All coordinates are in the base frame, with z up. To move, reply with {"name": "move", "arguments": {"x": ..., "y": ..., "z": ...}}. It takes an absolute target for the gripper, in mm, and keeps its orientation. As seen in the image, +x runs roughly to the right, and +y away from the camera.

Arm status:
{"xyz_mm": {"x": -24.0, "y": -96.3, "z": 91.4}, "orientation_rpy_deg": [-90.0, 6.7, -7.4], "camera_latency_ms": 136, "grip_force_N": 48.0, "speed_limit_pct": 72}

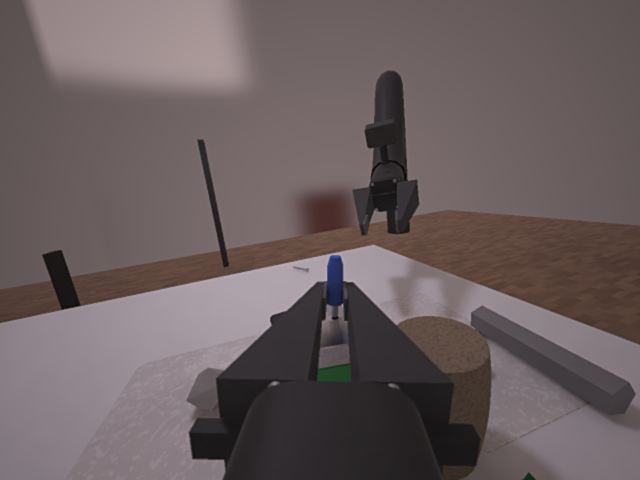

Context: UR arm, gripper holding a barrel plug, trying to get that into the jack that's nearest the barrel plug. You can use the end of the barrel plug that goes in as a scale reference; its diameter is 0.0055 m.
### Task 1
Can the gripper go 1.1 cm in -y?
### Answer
{"name": "move", "arguments": {"x": -24.0, "y": -107.3, "z": 91.4}}
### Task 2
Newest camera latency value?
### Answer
136 ms
